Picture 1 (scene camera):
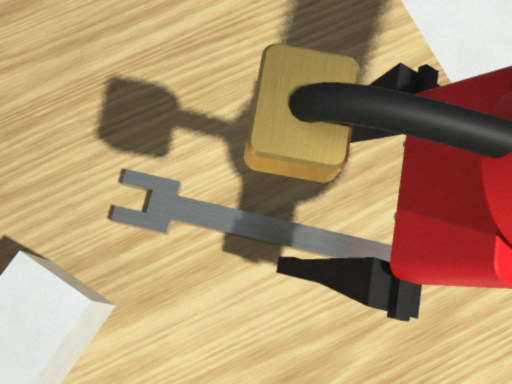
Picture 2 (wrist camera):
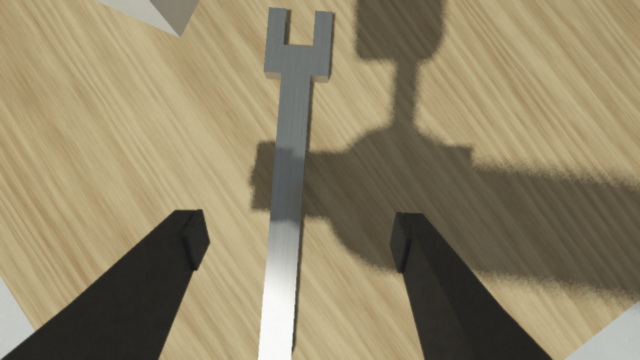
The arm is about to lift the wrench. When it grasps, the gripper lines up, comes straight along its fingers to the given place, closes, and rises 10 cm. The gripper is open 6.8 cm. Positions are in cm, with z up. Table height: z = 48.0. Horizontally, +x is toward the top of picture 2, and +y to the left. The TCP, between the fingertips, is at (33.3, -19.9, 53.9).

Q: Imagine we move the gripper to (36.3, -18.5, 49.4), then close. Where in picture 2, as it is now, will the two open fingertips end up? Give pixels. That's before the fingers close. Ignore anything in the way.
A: (215, 161) and (343, 163)

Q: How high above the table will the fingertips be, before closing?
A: 1.4 cm

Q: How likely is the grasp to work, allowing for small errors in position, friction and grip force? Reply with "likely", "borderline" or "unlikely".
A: unlikely

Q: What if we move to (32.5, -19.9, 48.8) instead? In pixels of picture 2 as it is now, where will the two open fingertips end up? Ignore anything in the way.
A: (242, 232) and (367, 234)

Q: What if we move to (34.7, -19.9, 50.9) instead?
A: (232, 192) and (374, 194)

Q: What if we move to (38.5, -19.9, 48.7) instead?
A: (244, 124) and (365, 126)
